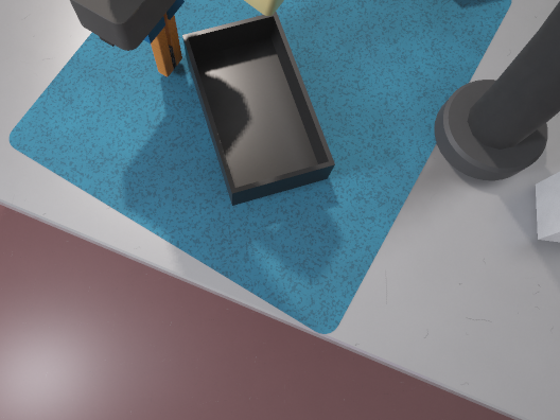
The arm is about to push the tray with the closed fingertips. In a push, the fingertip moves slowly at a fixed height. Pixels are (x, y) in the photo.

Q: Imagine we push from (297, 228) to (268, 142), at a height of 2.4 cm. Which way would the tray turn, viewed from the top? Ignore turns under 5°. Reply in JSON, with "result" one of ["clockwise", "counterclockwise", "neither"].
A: {"result": "neither"}
